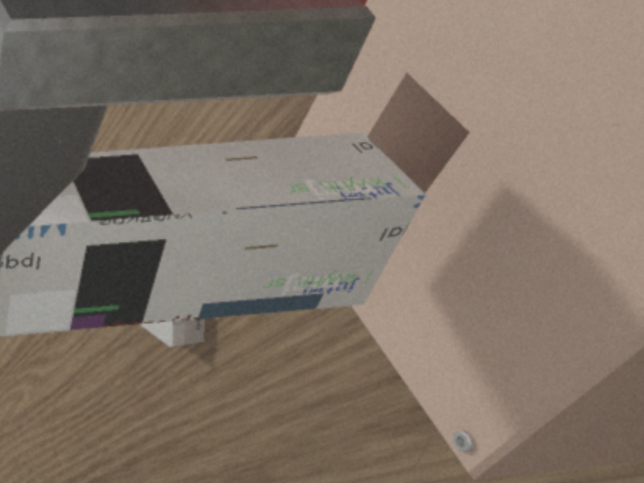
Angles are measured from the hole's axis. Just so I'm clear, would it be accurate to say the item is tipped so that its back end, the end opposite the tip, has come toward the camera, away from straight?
No
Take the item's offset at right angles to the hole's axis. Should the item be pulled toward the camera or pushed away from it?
pushed
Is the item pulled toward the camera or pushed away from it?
pulled
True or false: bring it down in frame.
False
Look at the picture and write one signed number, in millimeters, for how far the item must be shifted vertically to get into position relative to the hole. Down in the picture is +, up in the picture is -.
-12 mm
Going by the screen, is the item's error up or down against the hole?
The error is down on the screen.
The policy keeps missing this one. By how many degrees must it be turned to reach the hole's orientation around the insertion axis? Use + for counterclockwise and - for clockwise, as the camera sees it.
-5°
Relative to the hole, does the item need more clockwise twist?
Yes.
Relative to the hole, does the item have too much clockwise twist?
No.
